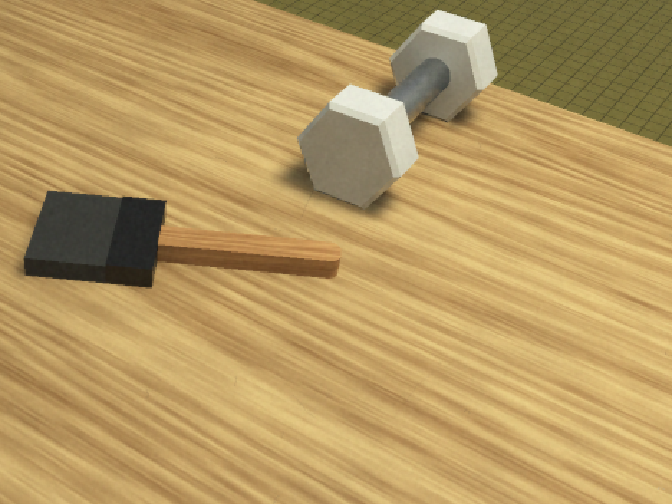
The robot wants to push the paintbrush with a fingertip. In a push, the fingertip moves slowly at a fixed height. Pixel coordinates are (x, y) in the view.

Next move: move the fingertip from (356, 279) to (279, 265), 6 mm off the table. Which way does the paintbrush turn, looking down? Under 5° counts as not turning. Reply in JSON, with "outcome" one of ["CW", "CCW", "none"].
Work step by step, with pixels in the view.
In the view, it goes mostly left.
The center of mass is at (147, 242).
The push's line passes through the center of mass.
Pushing left, through the center of mass, slides it with almost no turn.
Answer: {"outcome": "none"}
